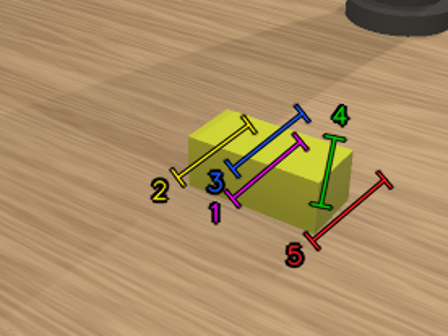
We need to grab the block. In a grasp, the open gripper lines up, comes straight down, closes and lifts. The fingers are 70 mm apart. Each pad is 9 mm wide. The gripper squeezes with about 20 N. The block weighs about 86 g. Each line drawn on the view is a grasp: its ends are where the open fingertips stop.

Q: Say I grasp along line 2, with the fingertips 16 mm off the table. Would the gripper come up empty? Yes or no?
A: No
